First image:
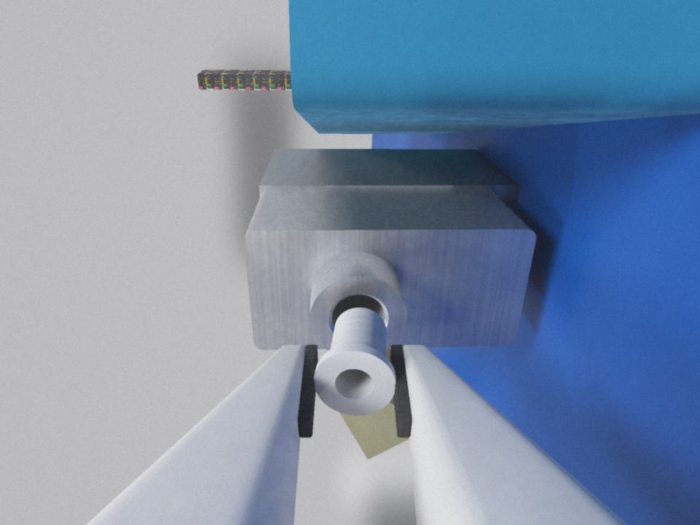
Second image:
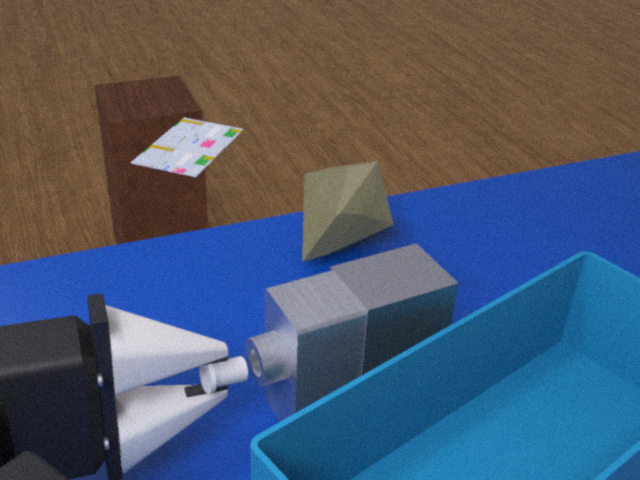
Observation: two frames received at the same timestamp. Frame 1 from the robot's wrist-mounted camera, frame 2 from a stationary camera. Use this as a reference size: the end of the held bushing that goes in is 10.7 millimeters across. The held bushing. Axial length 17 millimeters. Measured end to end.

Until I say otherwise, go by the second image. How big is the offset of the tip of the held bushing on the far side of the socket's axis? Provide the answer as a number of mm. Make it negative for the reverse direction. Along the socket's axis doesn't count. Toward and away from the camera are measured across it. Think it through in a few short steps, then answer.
The second image: tip at [242, 368], socket at [254, 362]
The first image: tip at [360, 329], socket at [358, 319]
Let g be the gap along the axis, d the offset away from the second image's camera, and s the offset downward in the second image
s ≈ 1.1 mm
In the second image it looks 5.6 mm out along the axis: 0.96 g + 0.28 d = 5.6
In the first image it looks 0.2 mm across the axis (right is positive): 0.63 d + 0.78 s = 0.2
Solving: g = 6.1 mm, d = -1.0 mm
Answer: -1.0
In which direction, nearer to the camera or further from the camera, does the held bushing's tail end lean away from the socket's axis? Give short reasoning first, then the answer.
If it were straight, the held bushing would be seen about 75° from end-on
It's seen about 69° from end-on
Its tail end leans 75 - 69 = 6° nearer to the camera, so its tip points further from the camera
Answer: nearer
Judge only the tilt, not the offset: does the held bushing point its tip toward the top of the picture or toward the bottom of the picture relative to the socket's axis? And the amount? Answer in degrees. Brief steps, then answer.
Tip at [242, 368]
10 mm back along its center line: [221, 373]
If it were straight, that would be at [220, 375]
The difference has a component of 2.1 px toward the top of the picture
At about 2.38 px/mm, that's 2.1 / 2.38 = 0.9 mm
Its tail end leans asin(0.9 / 10) = 5° that way, so its tip points toward the bottom of the picture
Answer: down, 5°
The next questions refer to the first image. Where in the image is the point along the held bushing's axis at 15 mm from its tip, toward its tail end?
[355, 377]
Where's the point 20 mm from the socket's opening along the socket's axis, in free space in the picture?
[365, 379]
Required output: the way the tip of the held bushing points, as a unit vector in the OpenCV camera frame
[0.08, -0.44, 0.90]
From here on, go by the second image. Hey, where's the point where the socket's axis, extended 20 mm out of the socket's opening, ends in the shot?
[211, 376]
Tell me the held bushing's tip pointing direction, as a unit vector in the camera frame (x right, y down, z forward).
[0.88, -0.12, 0.47]
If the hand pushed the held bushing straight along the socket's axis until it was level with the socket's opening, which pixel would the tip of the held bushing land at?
[256, 364]
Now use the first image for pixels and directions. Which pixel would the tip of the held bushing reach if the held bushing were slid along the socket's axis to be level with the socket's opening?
[358, 313]
